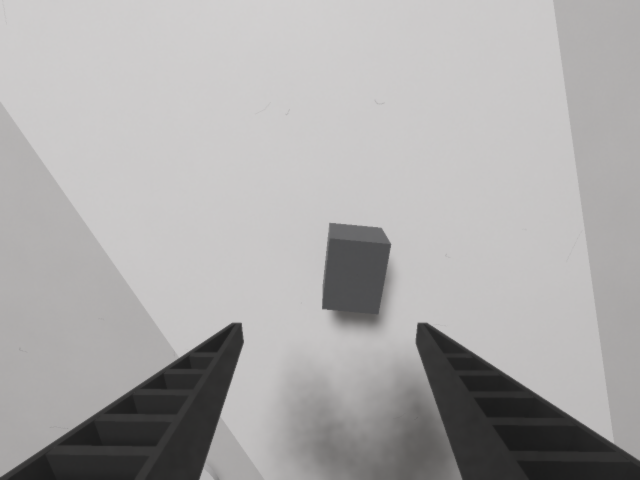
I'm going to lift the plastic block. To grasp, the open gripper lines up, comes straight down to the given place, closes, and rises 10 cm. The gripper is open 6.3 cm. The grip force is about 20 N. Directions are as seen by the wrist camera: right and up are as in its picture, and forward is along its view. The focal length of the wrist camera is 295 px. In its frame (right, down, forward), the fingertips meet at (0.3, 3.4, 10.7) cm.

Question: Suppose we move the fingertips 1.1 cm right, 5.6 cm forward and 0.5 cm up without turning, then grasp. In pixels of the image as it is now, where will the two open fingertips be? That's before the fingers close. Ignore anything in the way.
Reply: (289, 292) and (403, 292)

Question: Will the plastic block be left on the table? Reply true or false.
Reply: false

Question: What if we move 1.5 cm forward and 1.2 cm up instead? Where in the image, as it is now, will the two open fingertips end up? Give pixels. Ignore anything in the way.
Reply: (252, 291) and (404, 291)

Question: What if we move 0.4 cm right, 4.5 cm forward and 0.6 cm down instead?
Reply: (274, 317) and (396, 317)

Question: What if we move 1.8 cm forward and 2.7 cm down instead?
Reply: (253, 384) and (402, 385)

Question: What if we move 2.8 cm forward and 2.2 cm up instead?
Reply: (258, 266) and (395, 265)

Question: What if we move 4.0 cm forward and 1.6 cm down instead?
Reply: (263, 338) and (389, 338)

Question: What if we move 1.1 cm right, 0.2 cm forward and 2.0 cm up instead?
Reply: (272, 276) and (442, 275)

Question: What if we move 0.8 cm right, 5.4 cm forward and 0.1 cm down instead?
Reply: (282, 303) and (397, 303)
